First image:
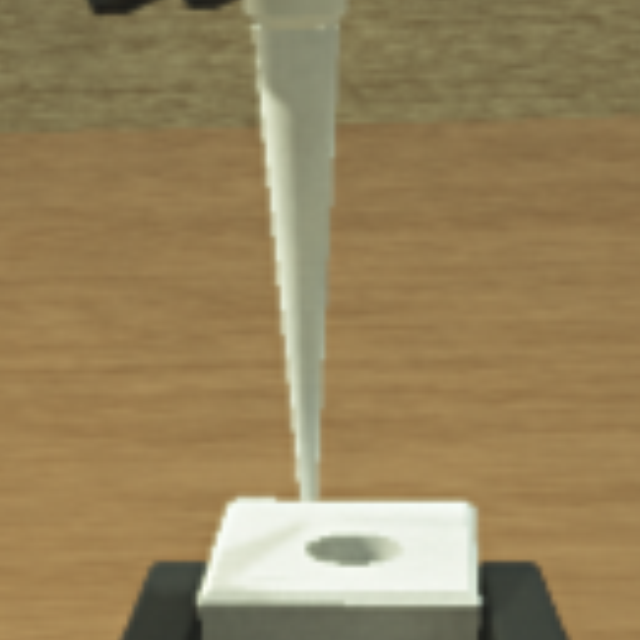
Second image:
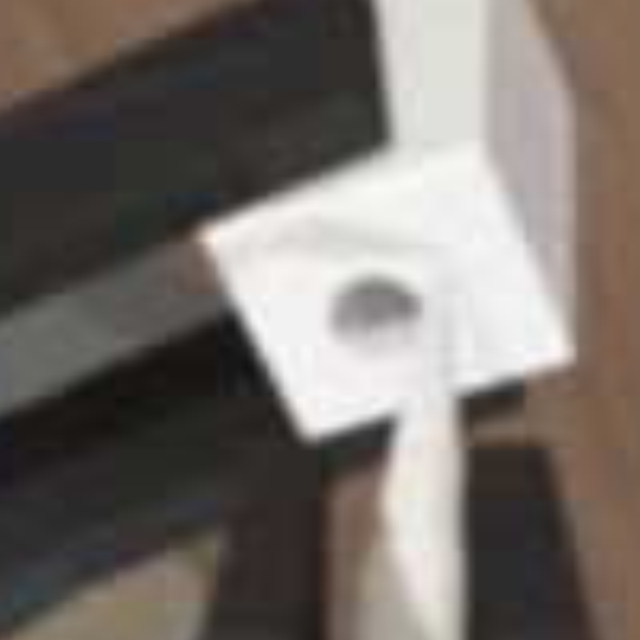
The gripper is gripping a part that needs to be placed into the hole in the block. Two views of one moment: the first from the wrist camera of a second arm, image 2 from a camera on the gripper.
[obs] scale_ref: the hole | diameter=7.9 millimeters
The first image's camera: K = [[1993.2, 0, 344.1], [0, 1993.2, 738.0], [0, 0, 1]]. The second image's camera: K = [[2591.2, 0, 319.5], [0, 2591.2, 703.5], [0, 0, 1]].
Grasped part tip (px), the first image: (308, 499)
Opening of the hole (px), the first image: (353, 549)
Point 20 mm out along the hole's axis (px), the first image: (353, 294)
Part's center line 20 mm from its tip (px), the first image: (302, 252)
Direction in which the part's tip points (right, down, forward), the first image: [0.02, 0.91, 0.42]
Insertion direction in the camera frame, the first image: [0.00, 0.91, 0.41]
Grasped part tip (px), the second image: (442, 263)
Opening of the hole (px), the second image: (376, 317)
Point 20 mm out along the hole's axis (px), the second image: (362, 474)
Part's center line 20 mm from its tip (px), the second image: (428, 419)
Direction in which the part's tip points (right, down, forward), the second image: [0.08, -0.68, 0.73]
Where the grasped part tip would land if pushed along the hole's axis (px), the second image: (442, 250)
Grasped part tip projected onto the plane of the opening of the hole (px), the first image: (309, 520)
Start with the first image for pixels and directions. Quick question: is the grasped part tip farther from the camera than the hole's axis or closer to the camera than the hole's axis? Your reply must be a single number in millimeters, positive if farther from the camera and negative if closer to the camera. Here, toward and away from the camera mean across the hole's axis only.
7.4
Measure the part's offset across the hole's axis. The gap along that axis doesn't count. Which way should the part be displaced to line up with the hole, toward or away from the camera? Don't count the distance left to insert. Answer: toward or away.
toward
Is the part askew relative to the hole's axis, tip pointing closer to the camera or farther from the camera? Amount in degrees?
1° farther
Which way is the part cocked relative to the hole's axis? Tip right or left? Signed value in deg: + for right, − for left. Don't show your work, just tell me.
1
